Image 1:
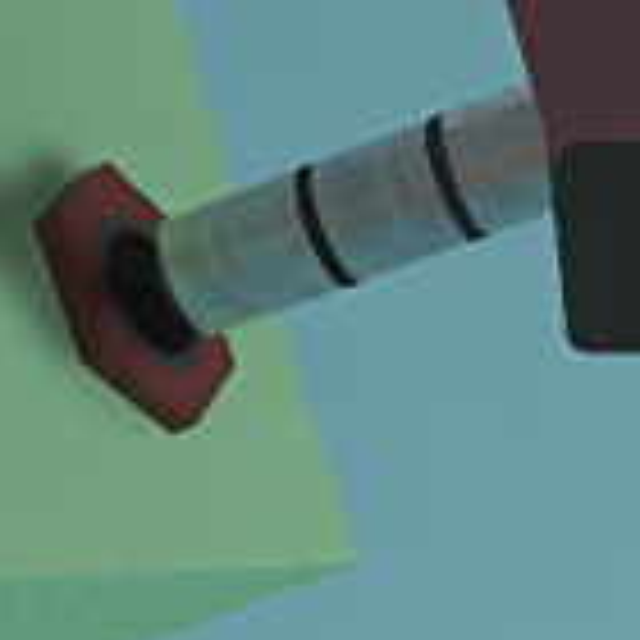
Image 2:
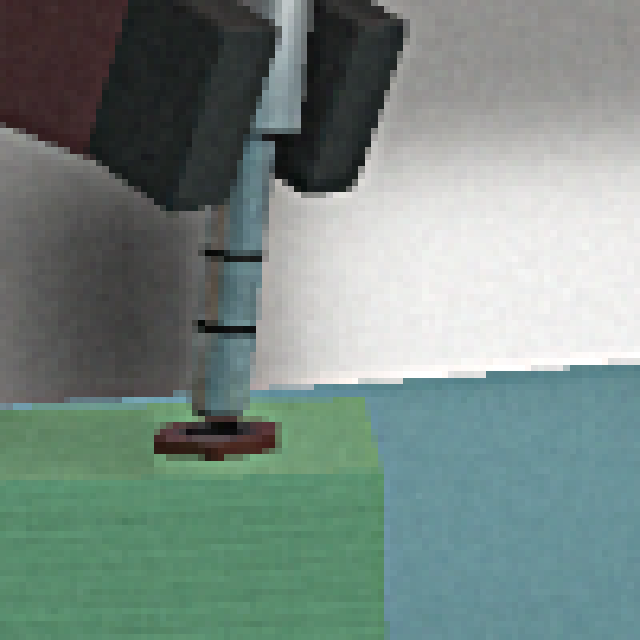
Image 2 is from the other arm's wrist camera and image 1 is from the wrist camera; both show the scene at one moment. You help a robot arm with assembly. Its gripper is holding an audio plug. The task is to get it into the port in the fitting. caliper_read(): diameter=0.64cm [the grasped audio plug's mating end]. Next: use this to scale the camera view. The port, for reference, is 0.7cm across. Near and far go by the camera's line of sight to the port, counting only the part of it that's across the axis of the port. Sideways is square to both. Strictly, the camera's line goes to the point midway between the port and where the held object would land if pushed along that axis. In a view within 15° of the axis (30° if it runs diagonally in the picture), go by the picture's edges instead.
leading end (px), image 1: (175, 283)
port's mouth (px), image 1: (151, 293)
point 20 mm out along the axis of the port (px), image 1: (464, 153)
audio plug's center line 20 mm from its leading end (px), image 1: (512, 158)
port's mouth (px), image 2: (217, 430)
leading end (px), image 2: (216, 415)
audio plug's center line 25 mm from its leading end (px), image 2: (241, 175)
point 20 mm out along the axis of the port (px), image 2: (209, 238)
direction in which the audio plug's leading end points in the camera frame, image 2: [-0.09, 0.99, 0.07]
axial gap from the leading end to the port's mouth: 1.6 mm
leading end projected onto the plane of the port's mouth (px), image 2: (217, 430)
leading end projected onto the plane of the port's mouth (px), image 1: (152, 293)

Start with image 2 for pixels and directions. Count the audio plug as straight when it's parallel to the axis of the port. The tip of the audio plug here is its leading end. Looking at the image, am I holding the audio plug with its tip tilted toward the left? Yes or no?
Yes

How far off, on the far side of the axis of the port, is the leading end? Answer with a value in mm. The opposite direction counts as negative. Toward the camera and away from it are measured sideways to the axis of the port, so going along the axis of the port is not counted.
0.0

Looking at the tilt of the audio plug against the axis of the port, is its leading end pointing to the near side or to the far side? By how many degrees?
far side, 1°
